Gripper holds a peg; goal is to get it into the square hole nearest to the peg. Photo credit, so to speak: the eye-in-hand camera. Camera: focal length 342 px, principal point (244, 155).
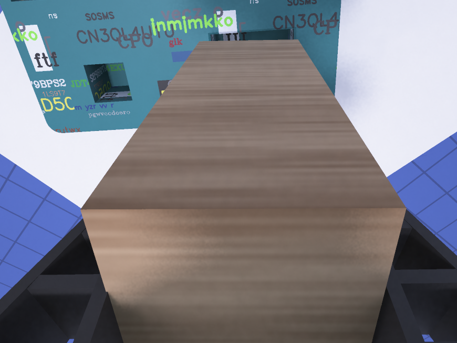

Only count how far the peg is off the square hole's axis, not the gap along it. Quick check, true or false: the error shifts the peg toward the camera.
True
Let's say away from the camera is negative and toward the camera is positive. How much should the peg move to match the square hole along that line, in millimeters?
-3.2 mm
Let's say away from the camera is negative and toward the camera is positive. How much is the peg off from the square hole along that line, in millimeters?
+3.2 mm
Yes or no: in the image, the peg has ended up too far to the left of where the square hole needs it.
Yes
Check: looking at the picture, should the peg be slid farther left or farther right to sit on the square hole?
Farther right
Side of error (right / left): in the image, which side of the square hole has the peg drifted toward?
Left
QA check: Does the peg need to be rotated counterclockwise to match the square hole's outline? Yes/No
Yes
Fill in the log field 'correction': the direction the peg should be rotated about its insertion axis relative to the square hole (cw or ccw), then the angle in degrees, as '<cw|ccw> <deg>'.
ccw 3
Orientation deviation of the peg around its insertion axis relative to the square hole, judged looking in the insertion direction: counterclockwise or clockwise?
clockwise
